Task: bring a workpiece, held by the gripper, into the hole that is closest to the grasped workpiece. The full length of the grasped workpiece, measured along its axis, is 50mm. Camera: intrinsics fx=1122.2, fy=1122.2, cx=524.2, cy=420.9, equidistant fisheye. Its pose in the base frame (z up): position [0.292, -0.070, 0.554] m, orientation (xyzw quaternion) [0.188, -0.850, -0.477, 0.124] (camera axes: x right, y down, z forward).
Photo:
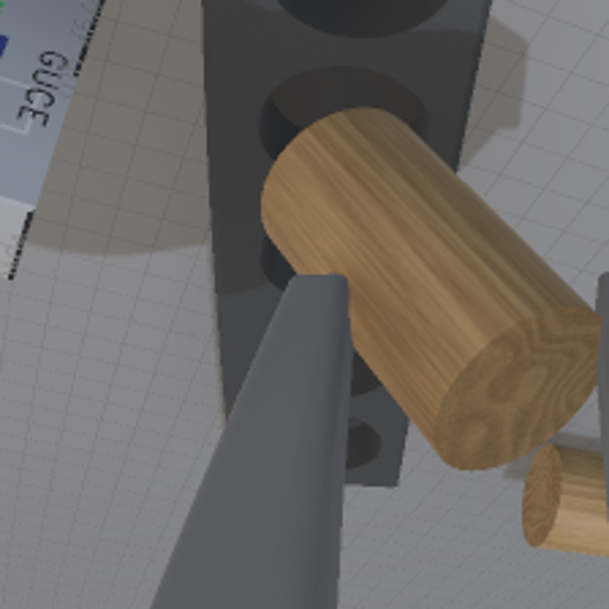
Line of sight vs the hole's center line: 44°

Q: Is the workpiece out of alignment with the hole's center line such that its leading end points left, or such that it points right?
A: Left

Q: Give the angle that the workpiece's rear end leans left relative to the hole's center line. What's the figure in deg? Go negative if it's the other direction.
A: -31
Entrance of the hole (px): x=344, y=130
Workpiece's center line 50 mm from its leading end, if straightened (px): x=317, y=471
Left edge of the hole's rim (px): x=257, y=123

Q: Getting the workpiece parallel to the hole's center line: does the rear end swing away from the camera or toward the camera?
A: Away

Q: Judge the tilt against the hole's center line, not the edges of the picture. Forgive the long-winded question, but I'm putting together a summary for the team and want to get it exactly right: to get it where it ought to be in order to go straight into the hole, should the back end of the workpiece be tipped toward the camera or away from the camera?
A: Away
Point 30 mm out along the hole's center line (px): x=330, y=276

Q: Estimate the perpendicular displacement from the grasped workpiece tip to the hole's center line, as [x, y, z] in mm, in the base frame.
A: [0.4, 0.0, 0.0]

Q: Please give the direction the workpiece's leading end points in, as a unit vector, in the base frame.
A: [0.44, 0.32, -0.84]
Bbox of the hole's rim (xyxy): [258, 65, 431, 189]
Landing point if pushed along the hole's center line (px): x=346, y=131
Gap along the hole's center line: 1.19 cm
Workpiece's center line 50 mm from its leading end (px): x=524, y=392
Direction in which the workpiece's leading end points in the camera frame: [-0.56, -0.65, 0.50]
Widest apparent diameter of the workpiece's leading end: 176 px
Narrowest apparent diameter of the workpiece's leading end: 124 px
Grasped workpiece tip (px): x=341, y=185
